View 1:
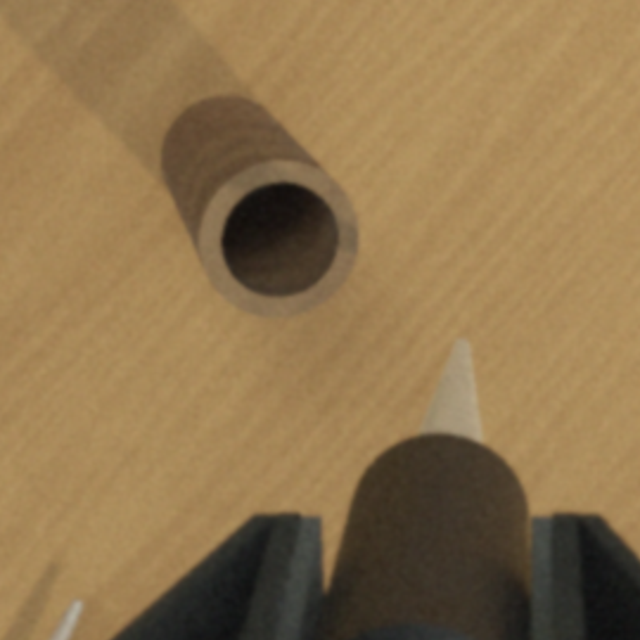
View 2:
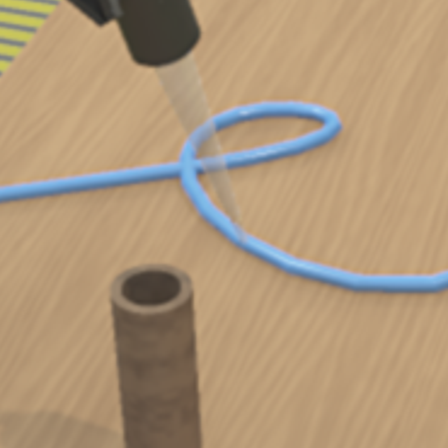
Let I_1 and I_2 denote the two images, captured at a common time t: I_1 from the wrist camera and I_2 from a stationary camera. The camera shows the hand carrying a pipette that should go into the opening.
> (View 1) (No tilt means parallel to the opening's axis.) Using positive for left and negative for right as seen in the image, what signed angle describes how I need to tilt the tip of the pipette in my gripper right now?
16°
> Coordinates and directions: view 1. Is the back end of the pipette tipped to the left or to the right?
left
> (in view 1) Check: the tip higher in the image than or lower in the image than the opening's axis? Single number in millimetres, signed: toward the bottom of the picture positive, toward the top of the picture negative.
+10
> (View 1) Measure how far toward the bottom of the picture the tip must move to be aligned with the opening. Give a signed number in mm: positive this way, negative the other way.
-10
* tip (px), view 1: (461, 345)
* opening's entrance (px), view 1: (280, 240)
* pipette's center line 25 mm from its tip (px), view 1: (452, 419)
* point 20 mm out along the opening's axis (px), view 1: (310, 283)
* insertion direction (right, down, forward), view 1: [-0.27, -0.13, 0.95]
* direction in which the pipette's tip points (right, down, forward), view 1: [0.00, -0.12, 0.99]
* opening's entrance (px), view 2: (151, 287)
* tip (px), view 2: (244, 240)
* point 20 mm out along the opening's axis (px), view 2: (144, 207)
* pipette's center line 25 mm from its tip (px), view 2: (206, 146)
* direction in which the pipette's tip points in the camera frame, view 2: [0.36, 0.67, 0.65]
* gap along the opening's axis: 12 mm
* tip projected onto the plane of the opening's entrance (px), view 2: (245, 290)
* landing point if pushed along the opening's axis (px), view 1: (434, 316)
